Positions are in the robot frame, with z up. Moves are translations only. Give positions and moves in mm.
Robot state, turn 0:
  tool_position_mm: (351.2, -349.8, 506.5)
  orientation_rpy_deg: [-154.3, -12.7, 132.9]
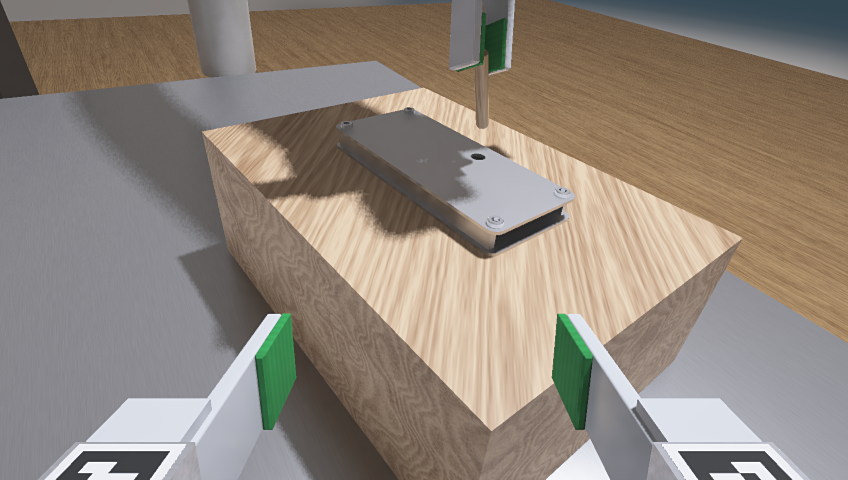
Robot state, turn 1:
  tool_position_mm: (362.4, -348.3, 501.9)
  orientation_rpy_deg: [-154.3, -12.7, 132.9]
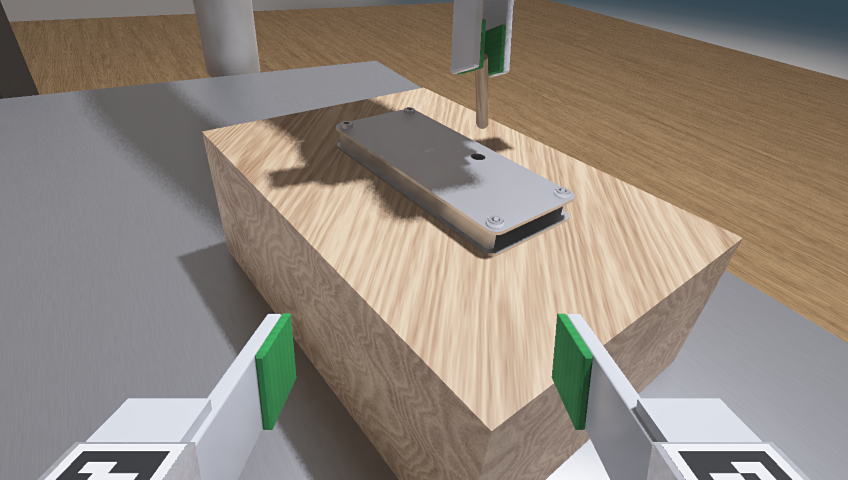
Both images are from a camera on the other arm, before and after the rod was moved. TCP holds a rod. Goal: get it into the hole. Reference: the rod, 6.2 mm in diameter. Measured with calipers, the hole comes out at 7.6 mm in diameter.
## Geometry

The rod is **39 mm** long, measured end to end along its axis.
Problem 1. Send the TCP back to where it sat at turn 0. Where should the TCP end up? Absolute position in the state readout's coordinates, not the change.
(351.2, -349.8, 506.5)
